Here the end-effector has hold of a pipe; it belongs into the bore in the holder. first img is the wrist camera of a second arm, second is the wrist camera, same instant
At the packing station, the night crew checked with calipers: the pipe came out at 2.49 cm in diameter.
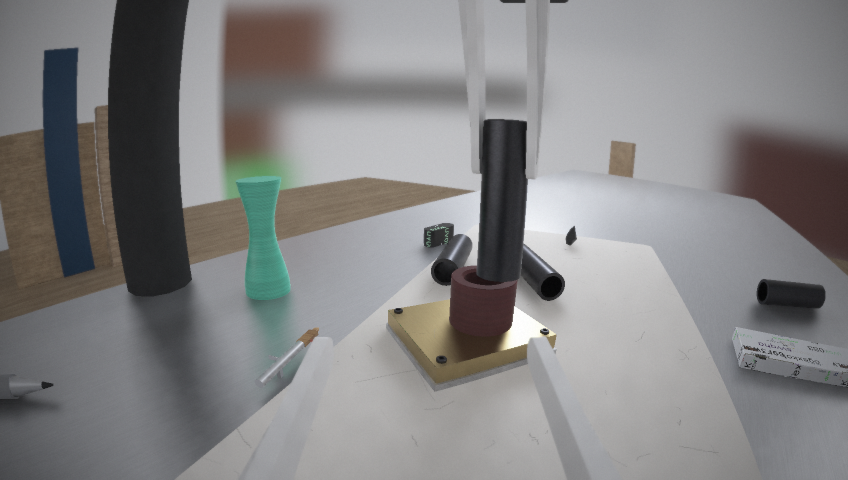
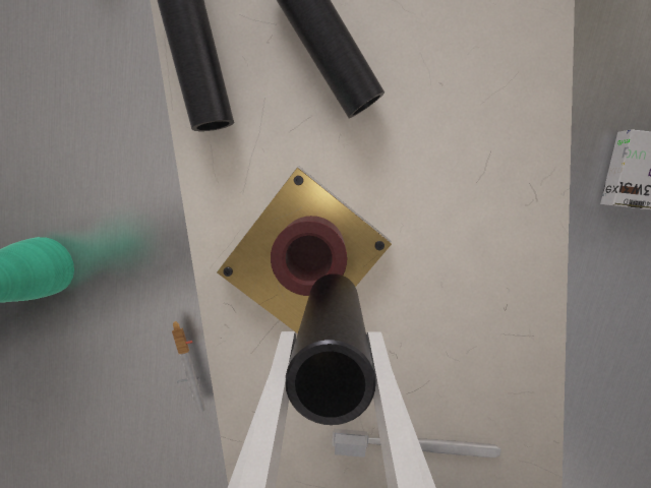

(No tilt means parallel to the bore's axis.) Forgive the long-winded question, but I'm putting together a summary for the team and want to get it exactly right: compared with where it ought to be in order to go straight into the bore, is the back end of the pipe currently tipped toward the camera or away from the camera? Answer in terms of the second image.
Toward
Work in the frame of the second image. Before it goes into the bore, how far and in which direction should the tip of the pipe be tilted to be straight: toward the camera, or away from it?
2° toward the camera
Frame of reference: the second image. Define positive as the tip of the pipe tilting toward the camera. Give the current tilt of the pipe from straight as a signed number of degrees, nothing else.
-2
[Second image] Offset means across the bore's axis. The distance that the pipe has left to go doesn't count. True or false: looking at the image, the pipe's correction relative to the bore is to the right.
False
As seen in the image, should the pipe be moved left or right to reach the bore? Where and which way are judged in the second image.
Left
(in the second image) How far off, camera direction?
16 mm too far from the camera.
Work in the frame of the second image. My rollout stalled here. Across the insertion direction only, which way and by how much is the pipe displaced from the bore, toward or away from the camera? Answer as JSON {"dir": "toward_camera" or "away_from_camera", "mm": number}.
{"dir": "away_from_camera", "mm": 16}
